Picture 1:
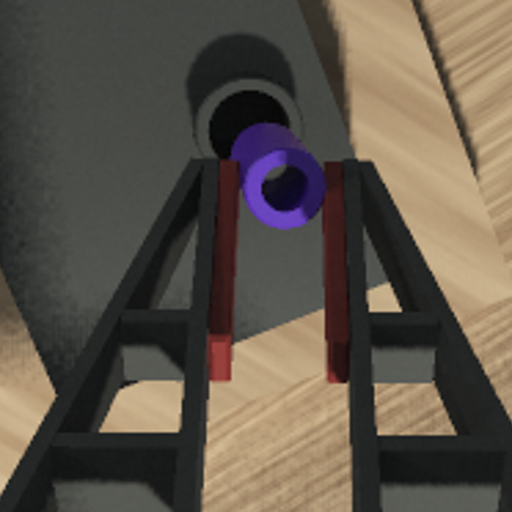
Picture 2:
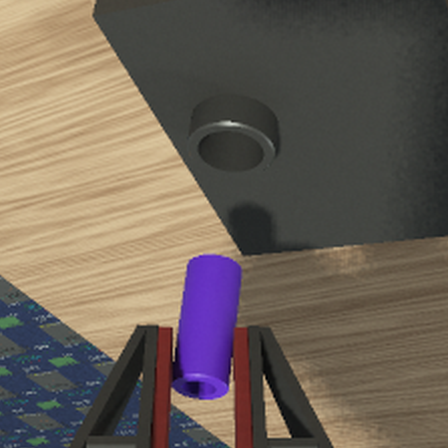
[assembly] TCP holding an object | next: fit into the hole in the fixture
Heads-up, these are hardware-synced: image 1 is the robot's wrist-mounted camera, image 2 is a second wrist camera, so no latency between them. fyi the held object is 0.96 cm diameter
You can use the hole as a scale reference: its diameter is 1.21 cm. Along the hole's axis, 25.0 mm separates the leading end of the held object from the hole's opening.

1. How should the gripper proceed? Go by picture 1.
It's lined up and straight, so slide it straight in.

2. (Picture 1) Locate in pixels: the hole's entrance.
(249, 130)

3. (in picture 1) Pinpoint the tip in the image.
(267, 158)

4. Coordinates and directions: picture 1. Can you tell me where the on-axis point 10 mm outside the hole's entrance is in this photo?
(256, 140)

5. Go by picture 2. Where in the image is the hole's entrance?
(230, 152)

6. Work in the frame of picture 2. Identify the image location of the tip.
(214, 269)

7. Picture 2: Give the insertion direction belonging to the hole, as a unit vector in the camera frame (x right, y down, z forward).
[0.12, -0.89, 0.44]

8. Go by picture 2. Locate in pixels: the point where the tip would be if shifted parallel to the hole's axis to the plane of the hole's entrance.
(230, 150)

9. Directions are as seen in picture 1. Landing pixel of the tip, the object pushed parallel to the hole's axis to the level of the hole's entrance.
(250, 133)
